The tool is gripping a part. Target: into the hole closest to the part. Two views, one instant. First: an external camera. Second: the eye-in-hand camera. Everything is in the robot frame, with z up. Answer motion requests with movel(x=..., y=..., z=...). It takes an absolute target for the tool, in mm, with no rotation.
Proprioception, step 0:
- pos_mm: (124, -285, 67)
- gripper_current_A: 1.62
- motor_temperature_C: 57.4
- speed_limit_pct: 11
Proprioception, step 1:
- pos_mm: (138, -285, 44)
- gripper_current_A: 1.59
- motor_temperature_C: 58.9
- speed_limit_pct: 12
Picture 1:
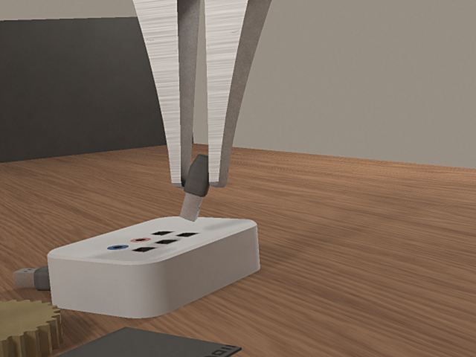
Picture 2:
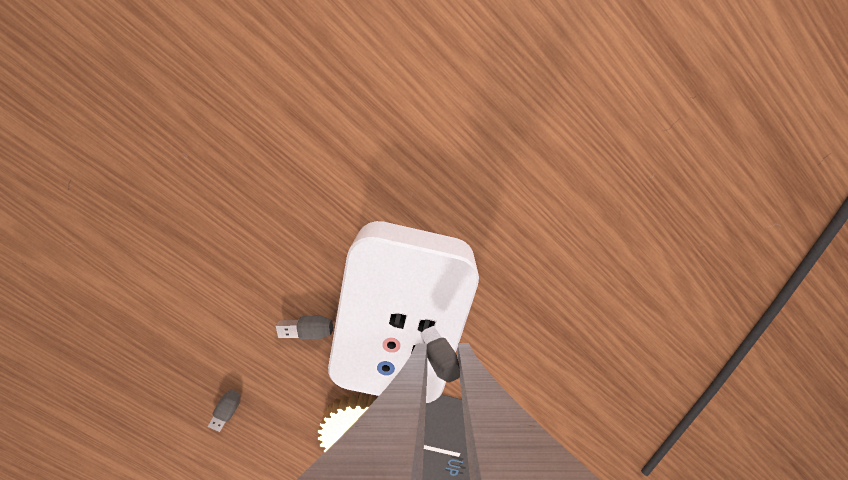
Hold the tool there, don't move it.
movel(x=138, y=-285, z=44)
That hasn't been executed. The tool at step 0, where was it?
(124, -285, 67)
